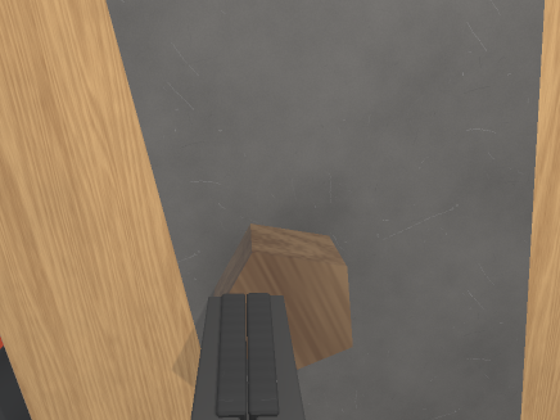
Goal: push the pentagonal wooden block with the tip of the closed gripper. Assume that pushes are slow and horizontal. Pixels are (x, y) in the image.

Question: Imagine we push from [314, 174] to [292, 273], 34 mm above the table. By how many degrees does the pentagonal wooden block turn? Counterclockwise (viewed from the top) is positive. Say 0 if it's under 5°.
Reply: 0
